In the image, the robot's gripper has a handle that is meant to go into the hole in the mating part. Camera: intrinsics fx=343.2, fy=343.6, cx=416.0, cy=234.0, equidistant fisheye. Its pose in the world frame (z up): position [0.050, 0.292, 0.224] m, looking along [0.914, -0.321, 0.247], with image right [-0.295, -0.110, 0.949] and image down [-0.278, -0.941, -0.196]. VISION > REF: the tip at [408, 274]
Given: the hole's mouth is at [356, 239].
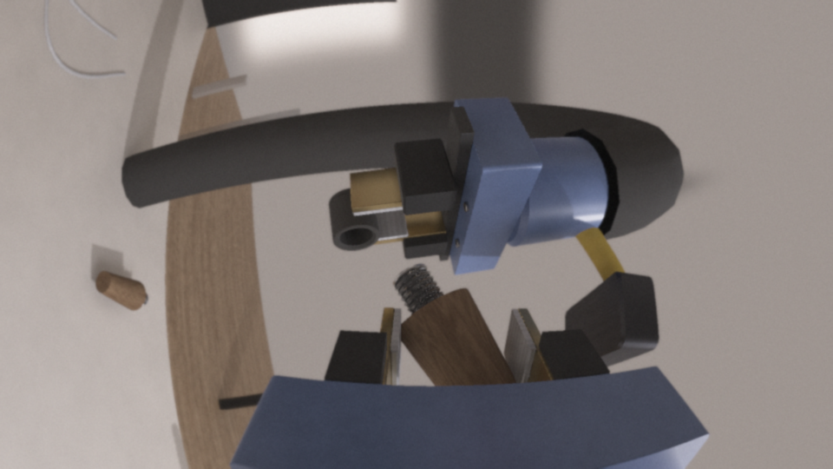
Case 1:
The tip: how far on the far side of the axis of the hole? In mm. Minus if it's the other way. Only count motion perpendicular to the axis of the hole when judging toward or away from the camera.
-17.8

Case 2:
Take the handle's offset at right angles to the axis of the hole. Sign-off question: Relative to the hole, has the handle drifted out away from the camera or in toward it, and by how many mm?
In toward the camera, 17.8 mm

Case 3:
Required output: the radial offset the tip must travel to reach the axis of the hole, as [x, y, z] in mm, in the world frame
[14.0, -14.3, -17.3]

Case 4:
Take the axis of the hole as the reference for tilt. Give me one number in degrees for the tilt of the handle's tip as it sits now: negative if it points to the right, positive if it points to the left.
+16.9°

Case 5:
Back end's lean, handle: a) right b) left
a

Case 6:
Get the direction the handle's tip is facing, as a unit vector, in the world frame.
[0.75, 0.63, -0.22]

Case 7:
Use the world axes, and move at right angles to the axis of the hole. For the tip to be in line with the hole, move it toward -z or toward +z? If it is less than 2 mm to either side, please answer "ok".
-z

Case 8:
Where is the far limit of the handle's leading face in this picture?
[409, 281]

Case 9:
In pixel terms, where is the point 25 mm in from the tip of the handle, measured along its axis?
[441, 326]

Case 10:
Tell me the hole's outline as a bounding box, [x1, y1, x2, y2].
[339, 229, 373, 247]

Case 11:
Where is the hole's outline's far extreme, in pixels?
[359, 247]

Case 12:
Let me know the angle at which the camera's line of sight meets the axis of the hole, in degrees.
58.9

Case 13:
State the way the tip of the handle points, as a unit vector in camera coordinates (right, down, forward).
[-0.50, -0.75, 0.43]

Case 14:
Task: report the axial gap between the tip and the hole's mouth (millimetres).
32.0

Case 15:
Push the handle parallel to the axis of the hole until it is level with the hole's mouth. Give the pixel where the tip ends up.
[393, 210]
